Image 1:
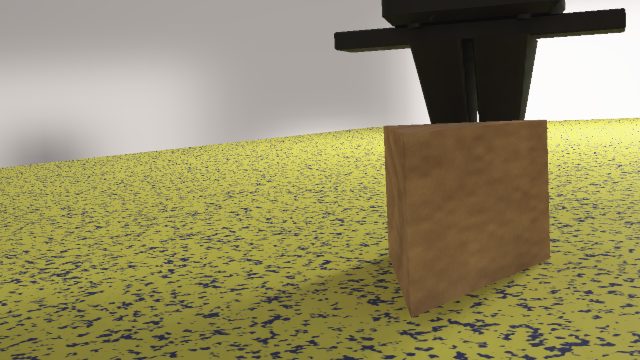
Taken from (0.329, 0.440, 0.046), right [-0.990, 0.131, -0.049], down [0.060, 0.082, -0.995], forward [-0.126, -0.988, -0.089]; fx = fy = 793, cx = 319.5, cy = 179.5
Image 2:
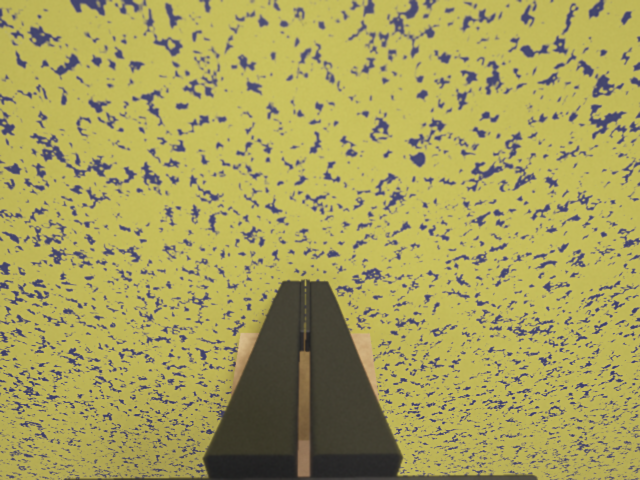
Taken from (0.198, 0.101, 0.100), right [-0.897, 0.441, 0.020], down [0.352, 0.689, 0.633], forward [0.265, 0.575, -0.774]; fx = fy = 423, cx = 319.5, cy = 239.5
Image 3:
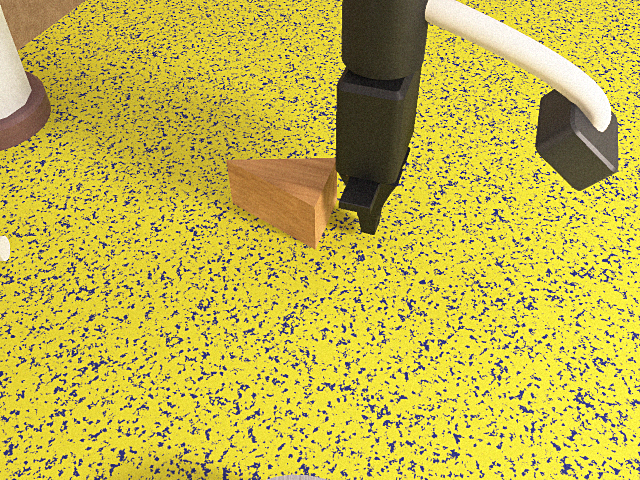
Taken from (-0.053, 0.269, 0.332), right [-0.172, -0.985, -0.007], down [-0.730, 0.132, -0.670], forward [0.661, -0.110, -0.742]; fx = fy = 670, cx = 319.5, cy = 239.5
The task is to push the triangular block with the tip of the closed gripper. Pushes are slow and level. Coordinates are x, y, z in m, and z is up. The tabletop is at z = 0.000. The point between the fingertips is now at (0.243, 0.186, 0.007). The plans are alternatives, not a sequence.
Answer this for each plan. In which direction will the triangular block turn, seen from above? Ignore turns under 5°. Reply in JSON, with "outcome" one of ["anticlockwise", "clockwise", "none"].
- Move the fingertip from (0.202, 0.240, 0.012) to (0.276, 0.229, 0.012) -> {"outcome": "anticlockwise"}
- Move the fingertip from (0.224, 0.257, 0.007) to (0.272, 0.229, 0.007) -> {"outcome": "anticlockwise"}
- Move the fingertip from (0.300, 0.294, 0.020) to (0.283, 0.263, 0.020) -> {"outcome": "none"}
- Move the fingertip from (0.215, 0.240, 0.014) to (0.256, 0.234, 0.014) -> {"outcome": "anticlockwise"}
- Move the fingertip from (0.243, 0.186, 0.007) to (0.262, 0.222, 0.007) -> {"outcome": "none"}
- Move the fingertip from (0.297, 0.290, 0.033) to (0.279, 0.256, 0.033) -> {"outcome": "none"}
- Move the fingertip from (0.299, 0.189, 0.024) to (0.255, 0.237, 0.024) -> {"outcome": "clockwise"}
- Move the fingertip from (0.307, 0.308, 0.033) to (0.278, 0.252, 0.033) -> {"outcome": "none"}
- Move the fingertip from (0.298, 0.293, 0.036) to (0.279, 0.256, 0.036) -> {"outcome": "none"}
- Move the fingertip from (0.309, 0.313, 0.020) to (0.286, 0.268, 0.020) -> {"outcome": "none"}
